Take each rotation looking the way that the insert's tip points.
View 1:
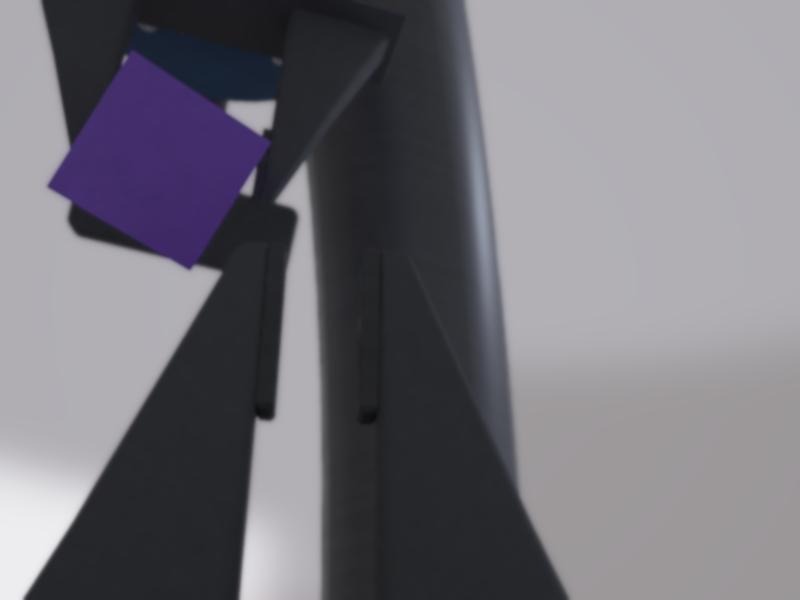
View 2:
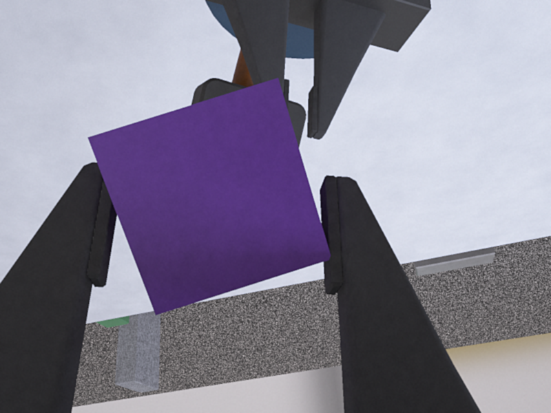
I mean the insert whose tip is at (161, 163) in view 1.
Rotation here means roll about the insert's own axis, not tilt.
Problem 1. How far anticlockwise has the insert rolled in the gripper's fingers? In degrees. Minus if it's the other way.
21
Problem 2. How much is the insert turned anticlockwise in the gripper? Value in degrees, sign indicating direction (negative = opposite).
21
